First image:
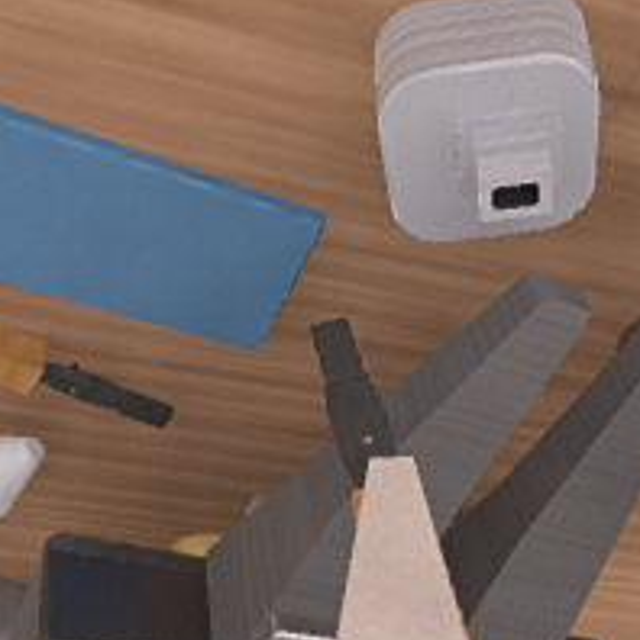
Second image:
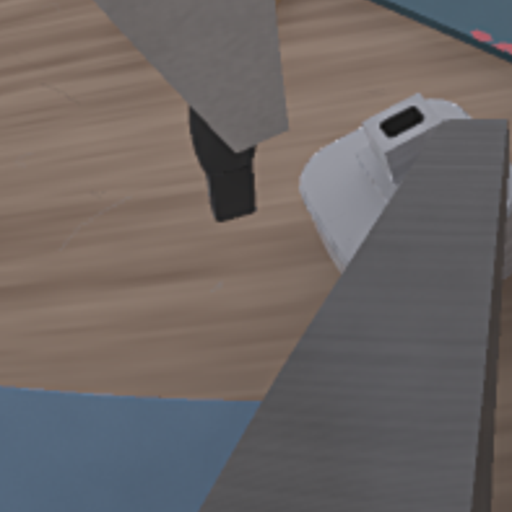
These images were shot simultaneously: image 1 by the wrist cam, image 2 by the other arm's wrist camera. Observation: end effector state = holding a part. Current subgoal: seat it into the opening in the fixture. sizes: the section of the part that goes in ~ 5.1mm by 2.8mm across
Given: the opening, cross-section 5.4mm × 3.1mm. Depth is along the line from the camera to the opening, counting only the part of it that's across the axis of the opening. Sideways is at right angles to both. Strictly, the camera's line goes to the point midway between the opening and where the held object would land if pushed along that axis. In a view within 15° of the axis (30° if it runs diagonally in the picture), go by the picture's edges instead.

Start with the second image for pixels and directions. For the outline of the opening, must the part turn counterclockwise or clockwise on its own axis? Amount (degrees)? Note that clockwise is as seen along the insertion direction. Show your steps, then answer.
Across its tip, its midline runs from (212, 214) to (254, 203)
Matched to the opening, that would run from (213, 216) to (253, 201)
So it's rolled about 6° clockwise
=> counterclockwise, 6 deg

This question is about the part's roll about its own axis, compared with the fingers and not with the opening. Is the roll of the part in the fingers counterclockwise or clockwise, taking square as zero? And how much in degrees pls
counterclockwise, 1 deg

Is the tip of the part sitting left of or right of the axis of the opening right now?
left

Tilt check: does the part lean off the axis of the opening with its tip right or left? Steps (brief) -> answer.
Tip at (233, 208)
10 mm back along its center line: (227, 156)
If it were straight, that would be at (202, 154)
The difference has a component of 22.6 px right
At about 9.24 px/mm, that's 22.6 / 9.24 = 2.4 mm
Its back end leans asin(2.4 / 10) = 14° that way, so its tip points left
=> left

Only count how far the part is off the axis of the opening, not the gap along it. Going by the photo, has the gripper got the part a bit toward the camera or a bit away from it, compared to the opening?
A bit toward the camera, 11.7 mm.

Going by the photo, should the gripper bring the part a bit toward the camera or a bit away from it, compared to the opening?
A bit away from the camera, 11.7 mm.

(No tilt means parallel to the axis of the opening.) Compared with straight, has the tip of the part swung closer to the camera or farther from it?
farther

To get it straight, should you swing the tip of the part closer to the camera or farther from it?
closer

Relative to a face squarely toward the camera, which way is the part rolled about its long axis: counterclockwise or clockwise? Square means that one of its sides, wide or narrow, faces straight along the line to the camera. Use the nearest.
counterclockwise
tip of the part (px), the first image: (328, 327)
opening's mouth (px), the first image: (515, 196)
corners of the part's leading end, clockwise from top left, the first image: (308, 325), (347, 315), (348, 328), (310, 338)
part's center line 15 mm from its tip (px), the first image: (360, 426)
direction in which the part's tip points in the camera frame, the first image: [-0.28, -0.89, 0.36]
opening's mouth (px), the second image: (401, 121)
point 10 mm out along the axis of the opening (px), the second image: (387, 69)
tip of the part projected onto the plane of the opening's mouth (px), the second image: (260, 255)
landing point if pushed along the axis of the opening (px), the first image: (327, 271)

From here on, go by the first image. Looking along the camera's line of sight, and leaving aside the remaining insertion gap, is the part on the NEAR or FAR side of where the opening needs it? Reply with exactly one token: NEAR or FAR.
FAR

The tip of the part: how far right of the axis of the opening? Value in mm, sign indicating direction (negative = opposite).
-24.5

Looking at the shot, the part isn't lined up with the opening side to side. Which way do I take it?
Right
